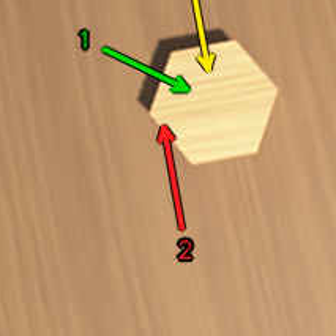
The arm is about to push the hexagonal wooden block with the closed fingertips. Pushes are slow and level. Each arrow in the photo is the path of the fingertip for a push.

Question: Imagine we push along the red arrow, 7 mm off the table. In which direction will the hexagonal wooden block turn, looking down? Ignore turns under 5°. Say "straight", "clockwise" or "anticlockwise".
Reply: clockwise
